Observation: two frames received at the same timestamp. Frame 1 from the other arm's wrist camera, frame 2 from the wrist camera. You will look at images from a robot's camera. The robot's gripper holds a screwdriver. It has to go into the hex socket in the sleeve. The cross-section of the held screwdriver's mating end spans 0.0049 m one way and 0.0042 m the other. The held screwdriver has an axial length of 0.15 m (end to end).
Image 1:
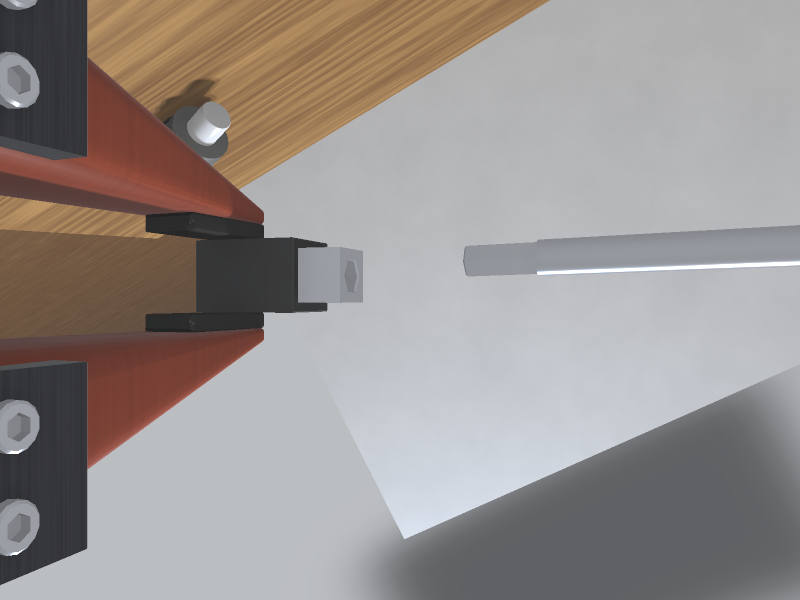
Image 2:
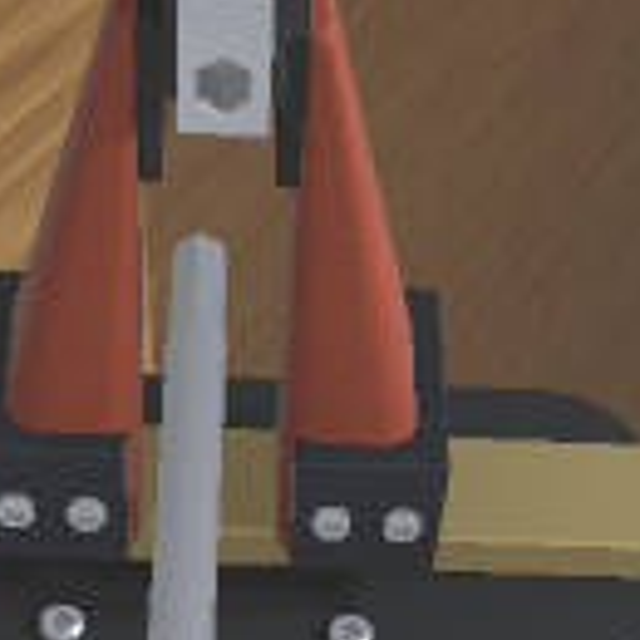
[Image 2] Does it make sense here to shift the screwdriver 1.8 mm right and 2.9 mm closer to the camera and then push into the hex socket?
Not yet. Swing the screwdriver's rear end 3° closer to the camera, pivoting on its tip. Turn it 5° clockwise, as seen from its rear end. Then make that move, and slide it straight in.
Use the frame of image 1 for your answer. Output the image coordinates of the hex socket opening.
(351, 275)
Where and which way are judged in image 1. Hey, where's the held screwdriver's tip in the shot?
(467, 261)
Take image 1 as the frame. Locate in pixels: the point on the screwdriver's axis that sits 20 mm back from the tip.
(616, 254)
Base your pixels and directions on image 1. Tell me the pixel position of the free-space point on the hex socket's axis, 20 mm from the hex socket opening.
(480, 274)
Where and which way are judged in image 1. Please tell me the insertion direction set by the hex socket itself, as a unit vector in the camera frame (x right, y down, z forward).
[-0.94, 0.00, 0.33]
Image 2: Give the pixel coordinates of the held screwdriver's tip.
(200, 254)
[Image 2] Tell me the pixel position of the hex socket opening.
(223, 87)
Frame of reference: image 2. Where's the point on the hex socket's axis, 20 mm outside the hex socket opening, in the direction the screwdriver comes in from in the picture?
(222, 235)
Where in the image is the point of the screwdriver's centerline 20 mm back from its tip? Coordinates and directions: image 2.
(191, 428)
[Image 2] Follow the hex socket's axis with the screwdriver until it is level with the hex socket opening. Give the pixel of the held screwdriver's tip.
(202, 116)
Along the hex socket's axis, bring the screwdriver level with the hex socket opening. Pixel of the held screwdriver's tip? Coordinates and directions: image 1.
(344, 263)
